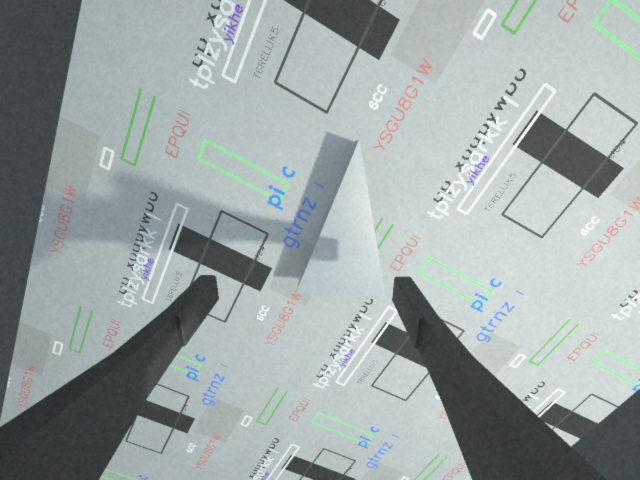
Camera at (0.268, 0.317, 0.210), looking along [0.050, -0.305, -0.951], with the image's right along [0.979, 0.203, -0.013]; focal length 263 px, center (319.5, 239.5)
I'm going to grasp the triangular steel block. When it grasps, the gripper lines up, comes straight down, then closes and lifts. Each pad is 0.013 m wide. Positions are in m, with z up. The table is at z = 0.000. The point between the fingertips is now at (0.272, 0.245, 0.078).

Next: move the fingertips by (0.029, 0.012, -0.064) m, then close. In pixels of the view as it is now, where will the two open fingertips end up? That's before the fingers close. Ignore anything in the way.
(286, 241) and (412, 242)

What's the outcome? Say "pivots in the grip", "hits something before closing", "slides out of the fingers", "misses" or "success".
success

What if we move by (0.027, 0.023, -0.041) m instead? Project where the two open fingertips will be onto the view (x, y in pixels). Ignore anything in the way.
(282, 237) and (425, 238)

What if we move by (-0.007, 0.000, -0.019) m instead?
(218, 270) and (373, 271)
